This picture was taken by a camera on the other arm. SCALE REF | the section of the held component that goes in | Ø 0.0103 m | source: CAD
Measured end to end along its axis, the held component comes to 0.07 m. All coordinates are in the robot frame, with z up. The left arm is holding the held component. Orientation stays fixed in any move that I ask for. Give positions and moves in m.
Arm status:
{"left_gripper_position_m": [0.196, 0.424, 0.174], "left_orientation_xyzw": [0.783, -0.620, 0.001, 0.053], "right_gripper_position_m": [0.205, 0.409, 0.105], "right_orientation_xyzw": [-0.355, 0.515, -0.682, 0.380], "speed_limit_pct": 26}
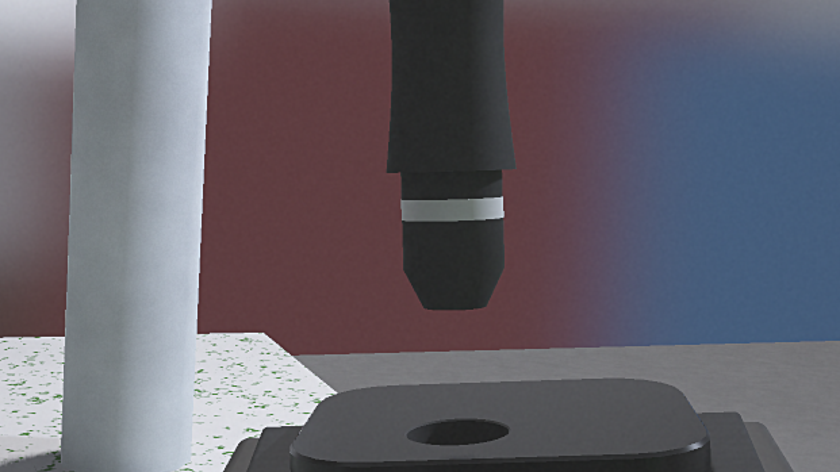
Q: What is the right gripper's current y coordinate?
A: 0.409 m
